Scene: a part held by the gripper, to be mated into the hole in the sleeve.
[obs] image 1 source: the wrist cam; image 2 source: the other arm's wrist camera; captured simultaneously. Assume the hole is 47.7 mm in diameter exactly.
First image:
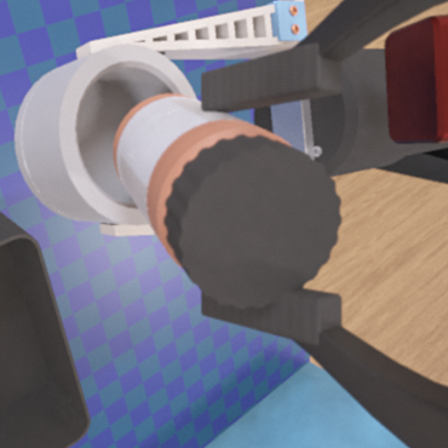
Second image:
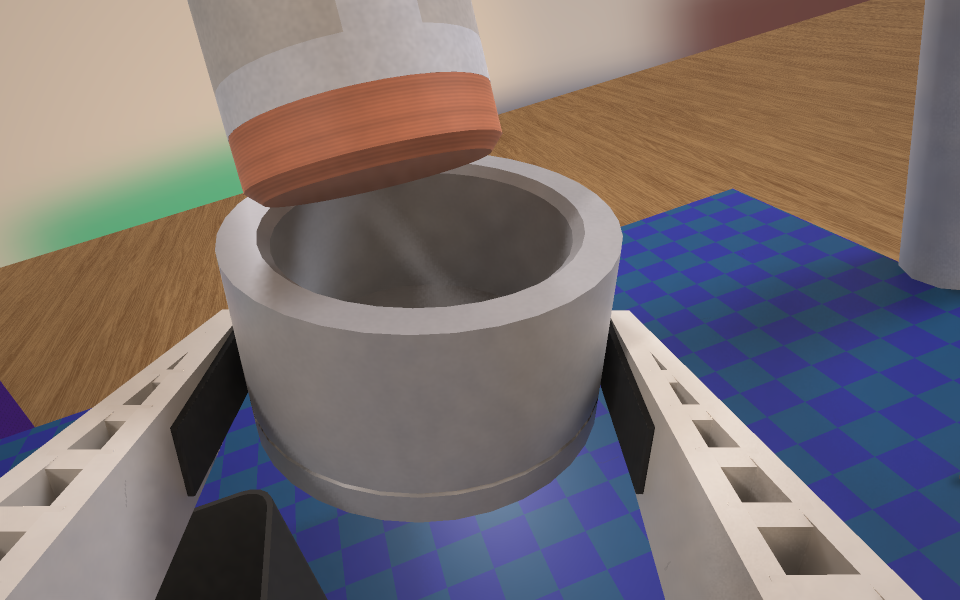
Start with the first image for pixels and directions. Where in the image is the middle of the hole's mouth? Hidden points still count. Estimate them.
(139, 135)
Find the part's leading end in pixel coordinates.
(166, 149)
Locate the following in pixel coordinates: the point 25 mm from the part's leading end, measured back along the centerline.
(189, 168)
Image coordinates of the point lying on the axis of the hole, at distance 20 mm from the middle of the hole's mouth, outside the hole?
(177, 129)
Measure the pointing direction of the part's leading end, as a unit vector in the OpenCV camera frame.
[-0.20, -0.31, 0.93]
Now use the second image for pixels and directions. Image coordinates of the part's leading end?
(380, 179)
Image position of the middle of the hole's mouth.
(423, 219)
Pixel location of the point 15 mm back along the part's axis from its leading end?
(353, 76)
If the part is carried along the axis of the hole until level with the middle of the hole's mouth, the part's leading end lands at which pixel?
(383, 231)
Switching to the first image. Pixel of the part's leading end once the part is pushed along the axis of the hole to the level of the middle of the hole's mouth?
(151, 150)
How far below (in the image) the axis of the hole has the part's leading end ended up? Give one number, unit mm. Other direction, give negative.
6
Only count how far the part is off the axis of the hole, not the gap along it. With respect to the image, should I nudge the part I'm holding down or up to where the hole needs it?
up
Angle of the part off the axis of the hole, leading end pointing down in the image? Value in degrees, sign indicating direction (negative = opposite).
-14
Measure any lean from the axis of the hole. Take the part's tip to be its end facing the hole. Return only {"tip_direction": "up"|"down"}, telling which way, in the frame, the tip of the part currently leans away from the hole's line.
{"tip_direction": "up"}
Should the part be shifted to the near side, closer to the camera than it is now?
Yes
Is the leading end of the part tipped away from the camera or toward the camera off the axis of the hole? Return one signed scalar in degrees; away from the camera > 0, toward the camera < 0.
26
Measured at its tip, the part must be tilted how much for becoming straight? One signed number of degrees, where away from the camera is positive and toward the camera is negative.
-26°
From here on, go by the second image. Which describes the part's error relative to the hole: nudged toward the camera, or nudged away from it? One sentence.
It's nudged toward the camera.
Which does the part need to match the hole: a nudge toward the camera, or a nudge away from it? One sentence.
It needs a nudge away from the camera.
